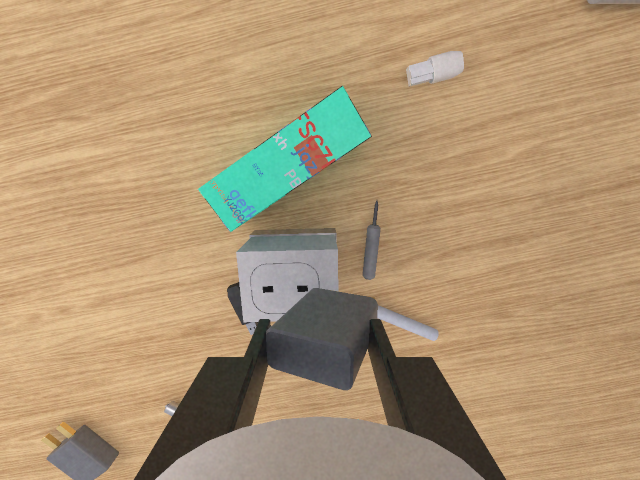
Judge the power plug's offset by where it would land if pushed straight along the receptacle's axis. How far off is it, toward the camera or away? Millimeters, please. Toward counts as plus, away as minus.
+3.1 mm
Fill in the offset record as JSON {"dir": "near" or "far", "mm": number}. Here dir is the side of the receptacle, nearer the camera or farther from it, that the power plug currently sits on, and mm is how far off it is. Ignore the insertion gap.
{"dir": "near", "mm": 3.1}
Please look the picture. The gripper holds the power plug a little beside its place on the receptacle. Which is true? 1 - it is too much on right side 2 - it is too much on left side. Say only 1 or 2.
1
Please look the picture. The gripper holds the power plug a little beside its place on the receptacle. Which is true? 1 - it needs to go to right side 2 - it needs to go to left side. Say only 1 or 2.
2
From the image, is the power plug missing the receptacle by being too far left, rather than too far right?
No
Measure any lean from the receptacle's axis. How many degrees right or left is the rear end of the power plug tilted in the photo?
23° left.
